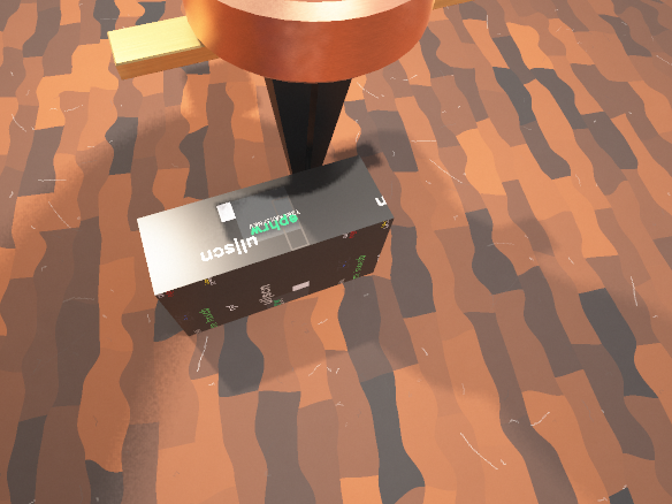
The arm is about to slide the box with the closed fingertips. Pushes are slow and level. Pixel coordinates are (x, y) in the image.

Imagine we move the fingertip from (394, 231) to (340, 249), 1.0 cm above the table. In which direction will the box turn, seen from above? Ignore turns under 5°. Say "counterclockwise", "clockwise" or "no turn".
no turn
